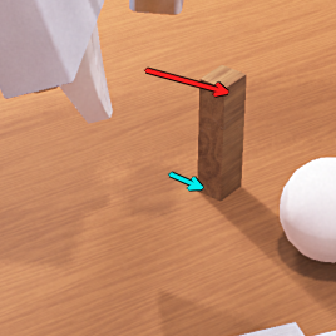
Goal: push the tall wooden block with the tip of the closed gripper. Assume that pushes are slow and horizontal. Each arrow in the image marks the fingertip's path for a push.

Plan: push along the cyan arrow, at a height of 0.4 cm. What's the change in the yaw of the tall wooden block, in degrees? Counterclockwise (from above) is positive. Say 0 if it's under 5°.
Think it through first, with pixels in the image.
The push goes from (171, 174) to (200, 187).
In the image, it goes mostly right.
The center of mass is at (221, 134). Projected to the push's height, it's at (219, 183).
The push's line passes below the center of mass.
Pushing right, below the center of mass, turns it counterclockwise.
Answer: 28
